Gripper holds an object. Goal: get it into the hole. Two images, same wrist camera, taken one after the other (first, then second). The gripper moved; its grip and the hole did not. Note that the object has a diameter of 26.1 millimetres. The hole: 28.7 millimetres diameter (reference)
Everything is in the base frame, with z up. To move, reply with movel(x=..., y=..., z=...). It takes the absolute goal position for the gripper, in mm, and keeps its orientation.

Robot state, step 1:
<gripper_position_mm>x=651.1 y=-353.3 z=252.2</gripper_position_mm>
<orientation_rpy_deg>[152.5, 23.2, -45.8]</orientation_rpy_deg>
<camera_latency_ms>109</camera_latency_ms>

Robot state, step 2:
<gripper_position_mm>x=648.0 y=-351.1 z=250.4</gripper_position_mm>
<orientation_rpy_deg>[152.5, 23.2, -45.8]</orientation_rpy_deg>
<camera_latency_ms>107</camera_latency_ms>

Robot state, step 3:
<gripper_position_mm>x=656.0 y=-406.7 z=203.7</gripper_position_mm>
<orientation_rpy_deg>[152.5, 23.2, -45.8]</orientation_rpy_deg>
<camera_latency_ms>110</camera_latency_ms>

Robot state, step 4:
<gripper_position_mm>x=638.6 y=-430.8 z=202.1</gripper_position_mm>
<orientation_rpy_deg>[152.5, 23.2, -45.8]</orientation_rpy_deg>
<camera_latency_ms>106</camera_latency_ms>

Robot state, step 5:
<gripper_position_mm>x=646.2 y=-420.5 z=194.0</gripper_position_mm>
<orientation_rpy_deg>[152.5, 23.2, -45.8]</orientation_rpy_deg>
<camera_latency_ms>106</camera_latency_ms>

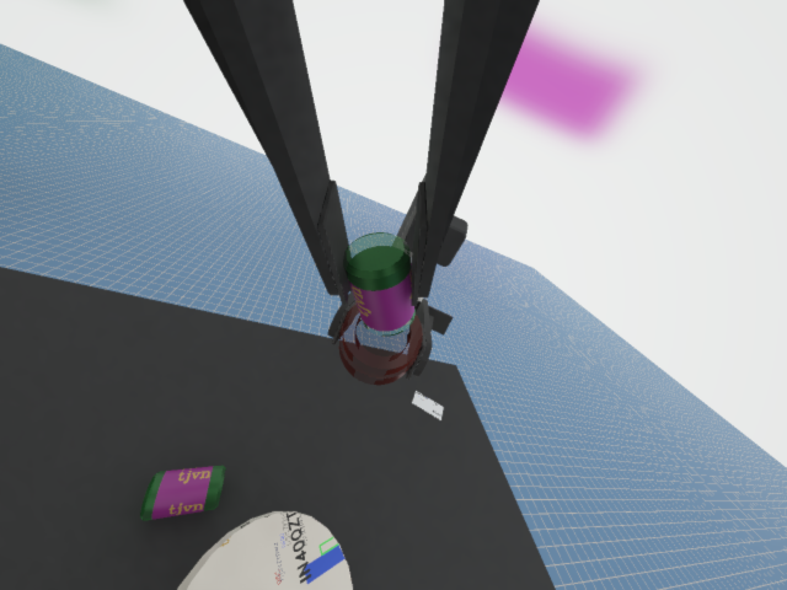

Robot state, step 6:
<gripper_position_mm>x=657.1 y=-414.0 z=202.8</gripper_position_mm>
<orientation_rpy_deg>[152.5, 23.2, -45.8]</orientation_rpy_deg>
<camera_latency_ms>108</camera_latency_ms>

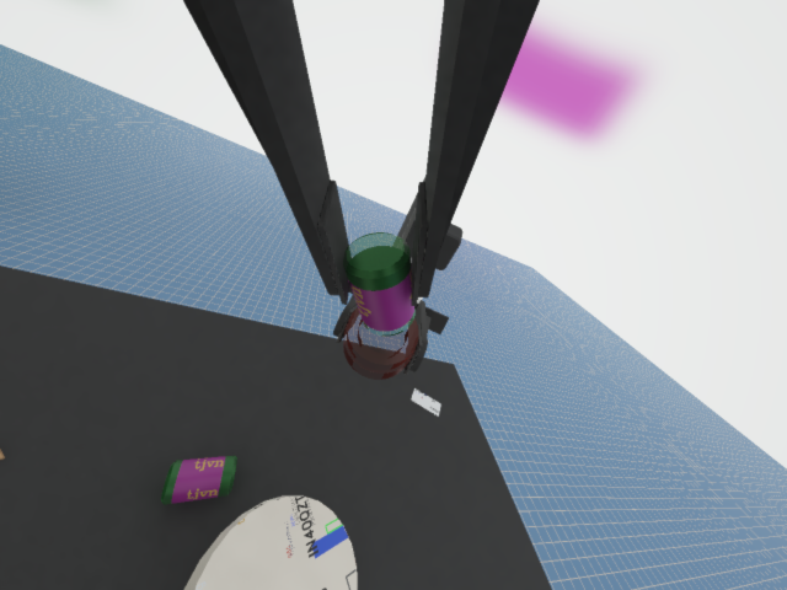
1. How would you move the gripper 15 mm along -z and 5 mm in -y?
movel(x=657.1, y=-419.0, z=187.8)
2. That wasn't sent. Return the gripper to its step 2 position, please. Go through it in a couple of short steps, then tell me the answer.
Now at x=657.1 y=-414.0 z=202.8
Move by x=-9.1 y=62.9 z=47.6
x: 657.1 - 9.1 = 648.0
y: -414.0 + 62.9 = -351.1
z: 202.8 + 47.6 = 250.4
Final answer: movel(x=648.0, y=-351.1, z=250.4)
